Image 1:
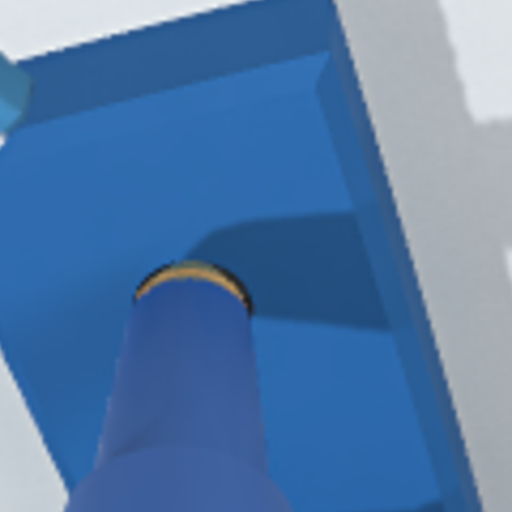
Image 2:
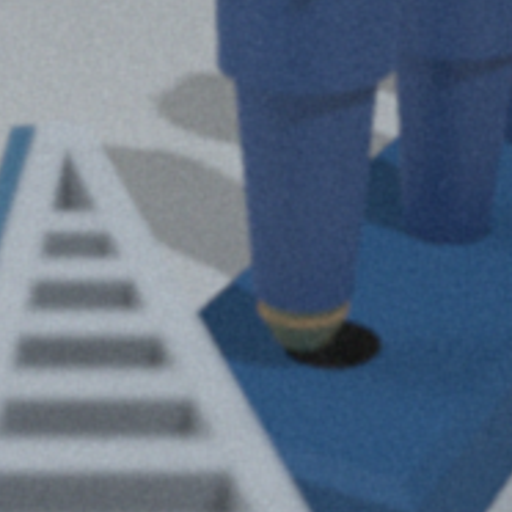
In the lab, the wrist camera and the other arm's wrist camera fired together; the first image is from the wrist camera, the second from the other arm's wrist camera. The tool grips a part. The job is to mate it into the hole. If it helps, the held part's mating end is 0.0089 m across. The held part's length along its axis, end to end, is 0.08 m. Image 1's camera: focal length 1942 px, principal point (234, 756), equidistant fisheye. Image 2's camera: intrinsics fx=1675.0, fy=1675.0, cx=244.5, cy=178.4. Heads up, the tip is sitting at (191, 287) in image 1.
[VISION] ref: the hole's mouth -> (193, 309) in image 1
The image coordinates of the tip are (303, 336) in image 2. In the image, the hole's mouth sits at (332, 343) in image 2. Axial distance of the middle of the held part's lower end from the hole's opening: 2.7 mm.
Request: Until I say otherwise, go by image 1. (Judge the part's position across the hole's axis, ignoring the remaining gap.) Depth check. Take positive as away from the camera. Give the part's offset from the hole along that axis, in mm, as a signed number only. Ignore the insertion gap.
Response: -4
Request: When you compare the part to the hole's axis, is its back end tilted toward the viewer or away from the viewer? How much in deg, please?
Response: Away, 1°
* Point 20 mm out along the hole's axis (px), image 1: (182, 464)
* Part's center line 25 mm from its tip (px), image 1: (180, 495)
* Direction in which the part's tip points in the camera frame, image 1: [0.01, -0.77, 0.63]
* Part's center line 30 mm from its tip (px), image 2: (306, 51)
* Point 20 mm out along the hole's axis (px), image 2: (333, 165)
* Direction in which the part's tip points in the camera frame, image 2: [0.00, 0.91, 0.41]
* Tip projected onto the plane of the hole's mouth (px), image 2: (303, 359)
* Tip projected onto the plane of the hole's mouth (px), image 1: (192, 268)
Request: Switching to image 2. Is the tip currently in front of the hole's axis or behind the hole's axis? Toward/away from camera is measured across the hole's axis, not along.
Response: In front
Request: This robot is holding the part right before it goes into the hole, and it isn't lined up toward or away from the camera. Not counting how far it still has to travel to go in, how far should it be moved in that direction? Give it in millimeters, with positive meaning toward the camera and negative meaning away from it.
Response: -3 mm
